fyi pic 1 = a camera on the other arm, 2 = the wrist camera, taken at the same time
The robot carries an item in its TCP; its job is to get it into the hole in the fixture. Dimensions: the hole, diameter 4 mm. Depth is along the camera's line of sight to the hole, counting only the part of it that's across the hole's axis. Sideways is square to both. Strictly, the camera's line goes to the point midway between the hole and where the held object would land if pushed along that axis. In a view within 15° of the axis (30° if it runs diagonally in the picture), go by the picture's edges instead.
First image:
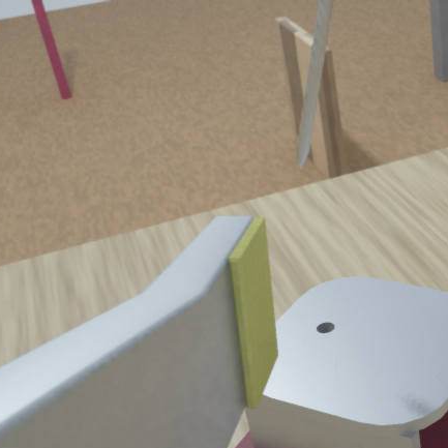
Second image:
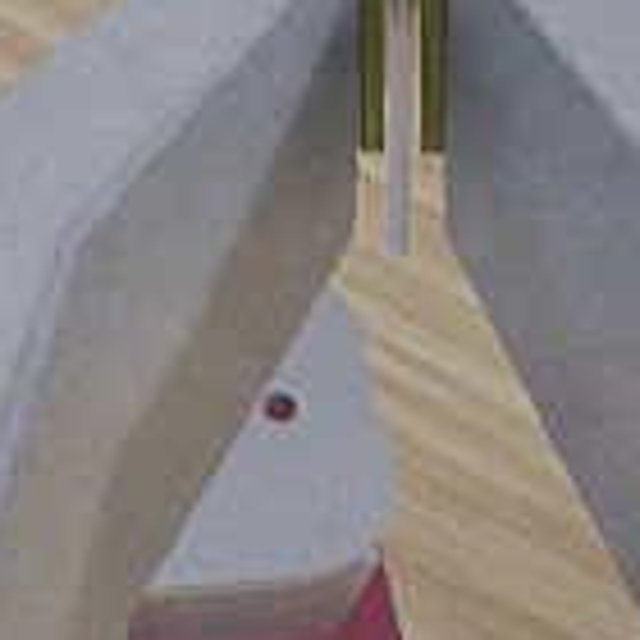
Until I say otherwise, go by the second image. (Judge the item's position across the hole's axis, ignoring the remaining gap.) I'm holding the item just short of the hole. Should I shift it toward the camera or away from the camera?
I should shift it away from the camera.
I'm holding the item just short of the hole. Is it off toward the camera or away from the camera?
It's off toward the camera.
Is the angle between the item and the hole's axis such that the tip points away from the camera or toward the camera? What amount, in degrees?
13° away
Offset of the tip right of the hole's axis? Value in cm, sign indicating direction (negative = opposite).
0.52
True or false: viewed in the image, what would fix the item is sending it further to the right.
False
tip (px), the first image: (299, 168)
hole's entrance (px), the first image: (325, 327)
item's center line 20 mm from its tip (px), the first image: (314, 75)
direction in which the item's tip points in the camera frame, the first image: [-0.21, 0.82, 0.53]
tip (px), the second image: (399, 258)
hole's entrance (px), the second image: (279, 407)
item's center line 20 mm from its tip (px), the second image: (401, 146)
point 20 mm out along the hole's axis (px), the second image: (320, 309)
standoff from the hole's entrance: 3.52 cm
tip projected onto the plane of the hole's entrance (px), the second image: (316, 440)
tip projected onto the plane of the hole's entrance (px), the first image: (323, 313)
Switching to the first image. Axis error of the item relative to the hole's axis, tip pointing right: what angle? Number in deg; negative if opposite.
-16
